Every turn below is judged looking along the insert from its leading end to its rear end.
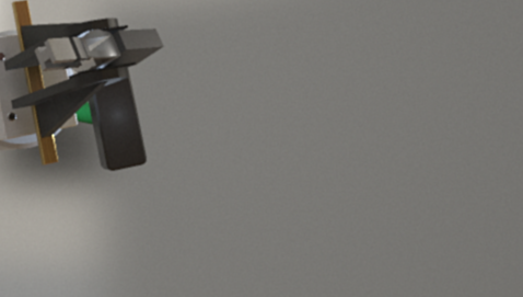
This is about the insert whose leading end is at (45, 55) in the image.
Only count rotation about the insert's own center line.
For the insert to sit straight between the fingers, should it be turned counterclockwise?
no
